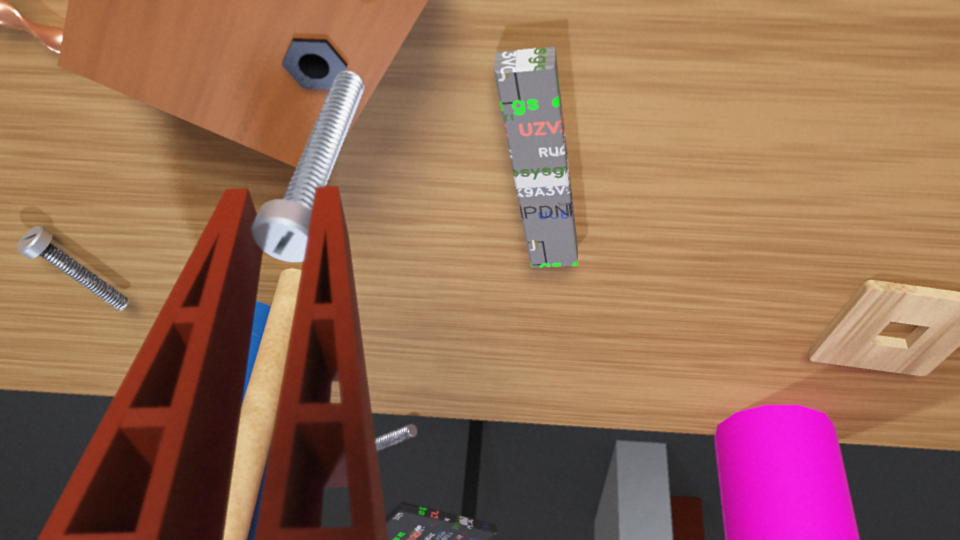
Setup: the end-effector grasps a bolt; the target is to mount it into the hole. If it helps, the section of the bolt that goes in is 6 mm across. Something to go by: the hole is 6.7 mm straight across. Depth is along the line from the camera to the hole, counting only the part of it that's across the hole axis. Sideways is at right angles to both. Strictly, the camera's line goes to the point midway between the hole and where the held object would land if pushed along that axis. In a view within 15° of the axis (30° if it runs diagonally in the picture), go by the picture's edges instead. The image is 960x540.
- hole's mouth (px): x=313, y=66
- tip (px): x=350, y=82
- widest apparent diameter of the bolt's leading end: 30 px
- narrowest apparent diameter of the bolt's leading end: 21 px
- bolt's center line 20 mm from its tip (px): x=321, y=151
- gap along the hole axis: 10.9 mm
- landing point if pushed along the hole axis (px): x=359, y=48
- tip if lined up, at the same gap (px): x=303, y=100
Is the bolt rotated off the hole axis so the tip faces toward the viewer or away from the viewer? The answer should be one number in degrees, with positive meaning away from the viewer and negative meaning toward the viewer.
-2
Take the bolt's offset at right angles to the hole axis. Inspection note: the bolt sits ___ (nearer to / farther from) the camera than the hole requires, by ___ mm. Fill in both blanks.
Nearer to, 8.6 mm
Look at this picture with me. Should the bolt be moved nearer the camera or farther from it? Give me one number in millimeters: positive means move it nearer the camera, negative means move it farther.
-8.6 mm
